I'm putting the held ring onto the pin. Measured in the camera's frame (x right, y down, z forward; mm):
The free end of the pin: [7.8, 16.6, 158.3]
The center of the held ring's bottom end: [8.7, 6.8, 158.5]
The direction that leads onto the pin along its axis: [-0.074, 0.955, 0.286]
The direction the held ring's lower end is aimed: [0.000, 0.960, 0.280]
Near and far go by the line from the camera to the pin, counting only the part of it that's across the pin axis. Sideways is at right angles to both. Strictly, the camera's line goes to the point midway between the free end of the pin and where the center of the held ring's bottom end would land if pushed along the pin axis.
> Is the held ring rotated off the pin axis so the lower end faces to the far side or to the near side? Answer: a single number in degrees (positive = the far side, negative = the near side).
0
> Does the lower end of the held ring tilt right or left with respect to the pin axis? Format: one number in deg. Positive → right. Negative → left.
+4
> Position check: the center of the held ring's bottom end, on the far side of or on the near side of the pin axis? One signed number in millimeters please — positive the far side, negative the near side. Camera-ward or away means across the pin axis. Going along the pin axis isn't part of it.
+3.1
